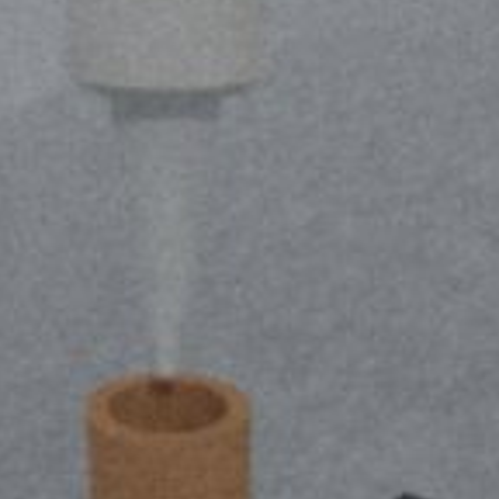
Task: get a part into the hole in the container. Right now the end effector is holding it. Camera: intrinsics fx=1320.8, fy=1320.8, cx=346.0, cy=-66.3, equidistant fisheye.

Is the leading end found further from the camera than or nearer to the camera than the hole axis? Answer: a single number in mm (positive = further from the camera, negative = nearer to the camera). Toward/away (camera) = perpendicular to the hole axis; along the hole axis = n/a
0

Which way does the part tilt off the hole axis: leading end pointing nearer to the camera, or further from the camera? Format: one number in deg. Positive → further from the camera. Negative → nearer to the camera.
-2.8
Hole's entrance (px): (167, 406)
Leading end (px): (167, 372)
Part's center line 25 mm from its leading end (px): (165, 38)
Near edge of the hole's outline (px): (168, 434)
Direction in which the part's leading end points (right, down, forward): [-0.02, 1.00, 0.06]
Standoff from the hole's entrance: 3 mm
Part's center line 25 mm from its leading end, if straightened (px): (163, 41)
